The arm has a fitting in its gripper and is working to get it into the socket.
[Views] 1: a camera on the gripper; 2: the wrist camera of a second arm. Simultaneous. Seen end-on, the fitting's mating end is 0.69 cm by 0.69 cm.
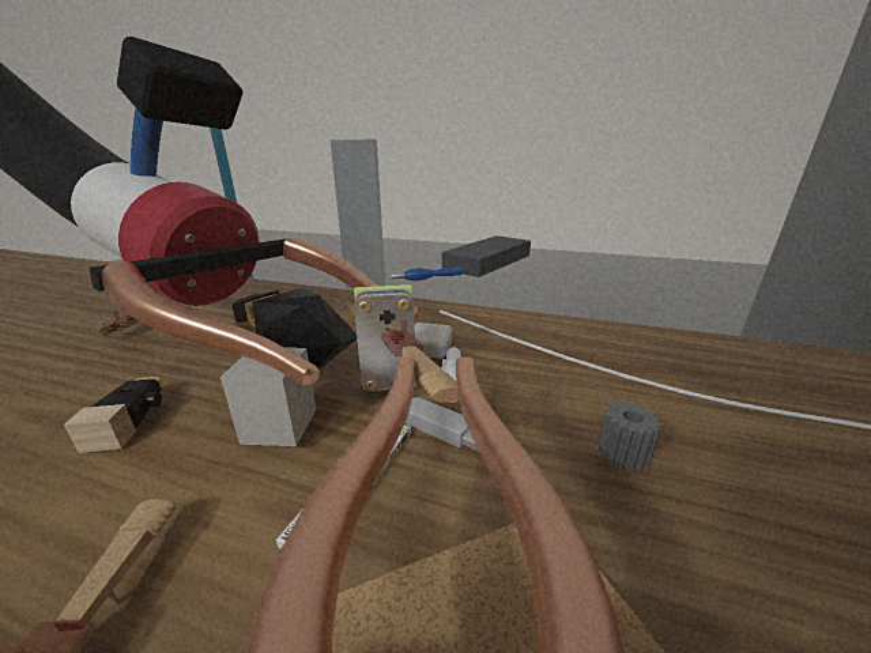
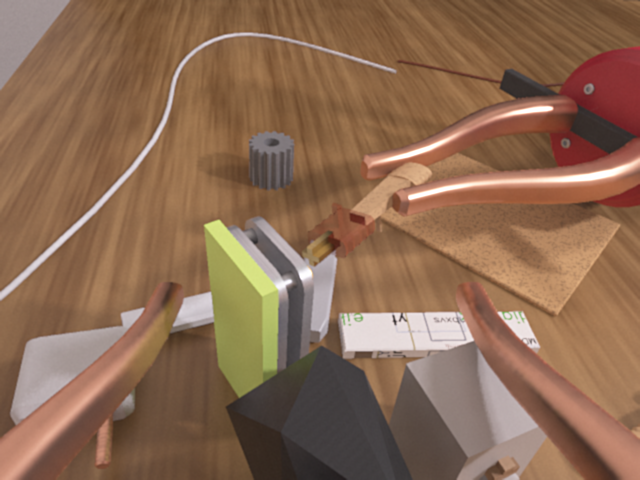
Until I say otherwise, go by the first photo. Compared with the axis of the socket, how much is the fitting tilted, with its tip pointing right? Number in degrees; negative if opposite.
-17
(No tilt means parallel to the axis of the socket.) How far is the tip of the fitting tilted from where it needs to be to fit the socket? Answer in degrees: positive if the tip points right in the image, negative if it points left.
-17°
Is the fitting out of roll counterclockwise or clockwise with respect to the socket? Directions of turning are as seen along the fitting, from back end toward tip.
Clockwise
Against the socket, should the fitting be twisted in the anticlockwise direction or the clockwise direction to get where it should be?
anticlockwise
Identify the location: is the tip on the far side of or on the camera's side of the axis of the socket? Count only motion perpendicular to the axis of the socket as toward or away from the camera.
Far side
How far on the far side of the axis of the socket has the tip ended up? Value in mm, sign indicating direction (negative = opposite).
2.1
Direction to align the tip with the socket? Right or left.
Left
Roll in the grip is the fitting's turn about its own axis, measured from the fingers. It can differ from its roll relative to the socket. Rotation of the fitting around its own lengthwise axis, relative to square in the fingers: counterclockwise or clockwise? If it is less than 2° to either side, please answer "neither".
Clockwise
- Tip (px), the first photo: (390, 329)
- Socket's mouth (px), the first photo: (387, 317)
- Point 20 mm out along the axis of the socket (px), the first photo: (389, 332)
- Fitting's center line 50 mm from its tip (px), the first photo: (430, 374)
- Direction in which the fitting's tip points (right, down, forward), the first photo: [-0.43, -0.36, 0.83]
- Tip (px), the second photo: (310, 257)
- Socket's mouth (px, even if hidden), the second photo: (279, 268)
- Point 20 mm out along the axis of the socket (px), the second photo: (333, 245)
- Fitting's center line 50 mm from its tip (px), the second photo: (394, 188)
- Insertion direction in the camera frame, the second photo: [-0.81, 0.33, -0.48]
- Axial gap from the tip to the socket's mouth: 12.1 mm
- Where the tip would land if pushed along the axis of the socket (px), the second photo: (277, 271)
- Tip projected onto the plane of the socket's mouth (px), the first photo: (389, 320)
